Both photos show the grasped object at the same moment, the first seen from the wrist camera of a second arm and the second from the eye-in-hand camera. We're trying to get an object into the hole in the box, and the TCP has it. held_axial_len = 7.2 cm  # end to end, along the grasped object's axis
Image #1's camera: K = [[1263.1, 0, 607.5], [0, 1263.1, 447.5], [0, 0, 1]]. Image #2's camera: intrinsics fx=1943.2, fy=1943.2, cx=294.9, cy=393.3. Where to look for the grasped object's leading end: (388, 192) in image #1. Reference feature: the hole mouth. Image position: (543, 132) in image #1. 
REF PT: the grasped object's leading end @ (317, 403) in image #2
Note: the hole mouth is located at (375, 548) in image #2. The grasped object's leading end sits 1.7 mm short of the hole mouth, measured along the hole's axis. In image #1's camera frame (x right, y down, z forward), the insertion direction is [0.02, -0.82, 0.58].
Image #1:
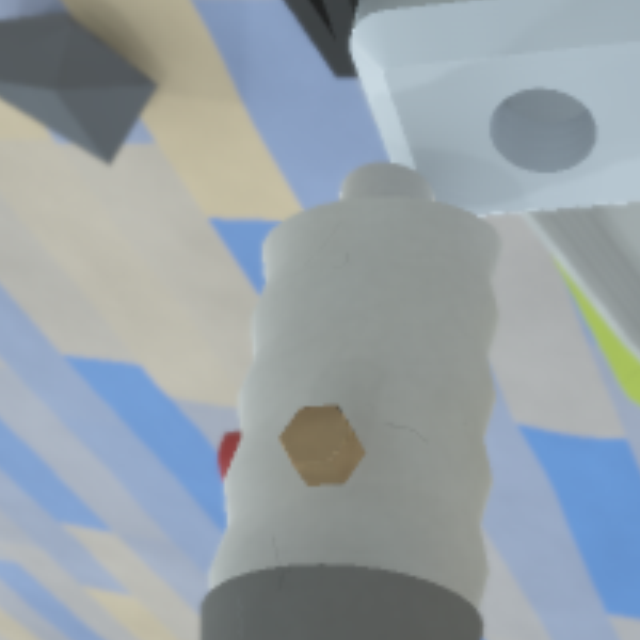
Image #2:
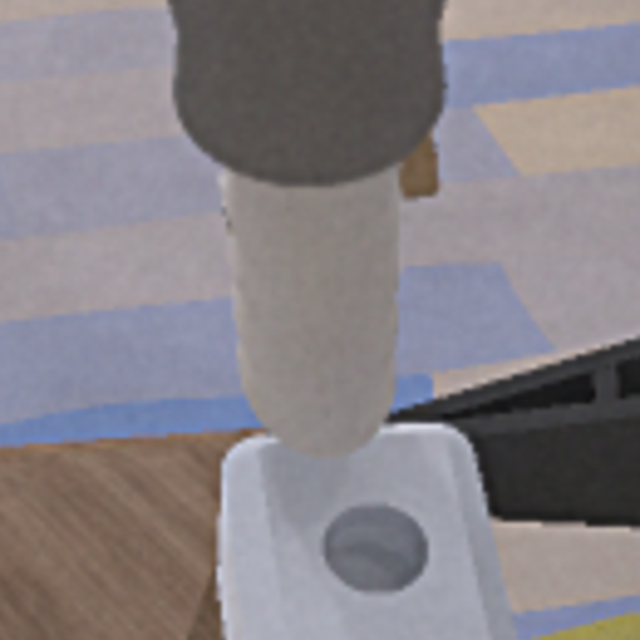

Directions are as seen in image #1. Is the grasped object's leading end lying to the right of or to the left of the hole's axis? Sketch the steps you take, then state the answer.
Tip at (388, 192), hole at (543, 132)
Gap along the axis ≈ 1.7 mm
Pushed straight in, it lands at (391, 175)
Its miss has a component of 146.0 px to the left
Scale that way ≈ 15.37 px/mm
Offset = 146.0 / 15.37 = 9.5 mm
So: Left
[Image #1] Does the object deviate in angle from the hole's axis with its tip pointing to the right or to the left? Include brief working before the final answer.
Tip at (388, 192)
30 mm back along its center line: (345, 613)
If it were straight, that would be at (321, 593)
The difference has a component of 24.1 px to the right
At about 19.09 px/mm, that's 24.1 / 19.09 = 1.3 mm
Its back end leans asin(1.3 / 30) = 2° that way, so its tip points to the left
So: Left
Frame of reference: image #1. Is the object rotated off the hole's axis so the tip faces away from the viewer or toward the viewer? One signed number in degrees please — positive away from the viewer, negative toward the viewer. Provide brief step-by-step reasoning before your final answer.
Tip at (388, 192)
30 mm back along its center line: (345, 613)
If it were straight, that would be at (321, 593)
The difference has a component of 19.3 px away from the viewer
At about 8.71 px/mm, that's 19.3 / 8.71 = 2.2 mm
Its back end leans asin(2.2 / 30) = 4° that way, so its tip points toward the viewer
So: -4
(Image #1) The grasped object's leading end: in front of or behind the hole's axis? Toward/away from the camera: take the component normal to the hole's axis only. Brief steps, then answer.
Image #1: tip at (388, 192), hole at (543, 132)
Image #2: tip at (317, 403), hole at (375, 548)
Let g be the gap along the axis, d the offset away from image #1's camera, and s the offset to the right in image #1
s ≈ -9.5 mm
In image #1 it looks 4.7 mm out along the axis: 0.66 g + 0.75 d + 0.07 s = 4.7
In image #2 it looks -5.5 mm across the axis (right is positive): -1.0 d - 0.02 s = -5.5
Solving: g = 1.7 mm, d = 5.7 mm
So: Behind
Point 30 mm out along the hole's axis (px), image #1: (515, 530)
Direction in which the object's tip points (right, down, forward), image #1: [-0.01, -0.86, 0.51]
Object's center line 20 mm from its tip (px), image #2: (312, 210)
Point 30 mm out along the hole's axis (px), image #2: (426, 246)
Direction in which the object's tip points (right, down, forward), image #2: [0.02, 0.57, 0.82]
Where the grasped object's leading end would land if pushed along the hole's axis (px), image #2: (316, 417)
